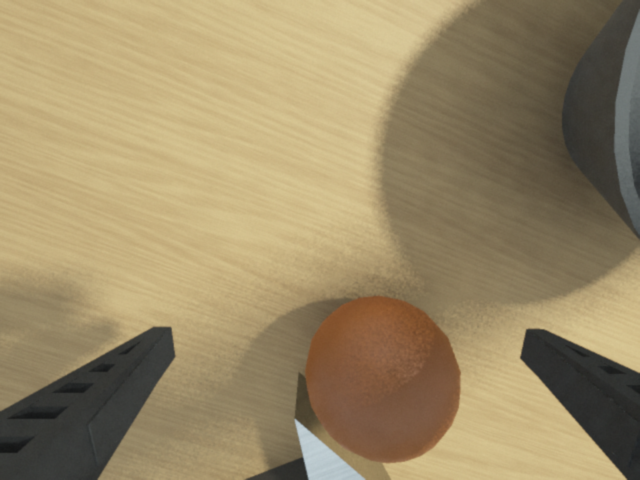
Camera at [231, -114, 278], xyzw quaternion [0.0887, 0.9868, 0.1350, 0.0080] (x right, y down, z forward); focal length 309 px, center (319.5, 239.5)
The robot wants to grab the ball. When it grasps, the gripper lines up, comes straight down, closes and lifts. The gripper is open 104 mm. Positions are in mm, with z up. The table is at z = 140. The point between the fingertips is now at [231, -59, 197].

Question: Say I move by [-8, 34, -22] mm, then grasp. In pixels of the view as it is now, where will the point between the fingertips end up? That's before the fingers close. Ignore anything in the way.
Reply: [375, 380]

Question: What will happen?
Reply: It's held firmly, and lifts cleanly.

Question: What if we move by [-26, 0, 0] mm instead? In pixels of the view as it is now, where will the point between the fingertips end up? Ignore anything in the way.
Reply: [435, 328]

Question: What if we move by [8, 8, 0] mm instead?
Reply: [328, 370]

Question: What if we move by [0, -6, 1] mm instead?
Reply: [346, 327]
